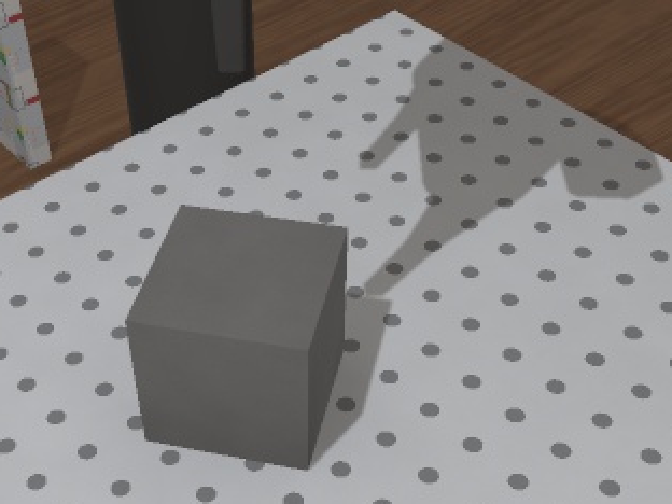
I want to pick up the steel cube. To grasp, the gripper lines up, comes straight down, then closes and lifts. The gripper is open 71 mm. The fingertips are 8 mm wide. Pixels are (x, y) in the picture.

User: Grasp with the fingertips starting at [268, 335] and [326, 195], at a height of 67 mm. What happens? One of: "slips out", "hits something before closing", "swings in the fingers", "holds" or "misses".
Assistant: misses
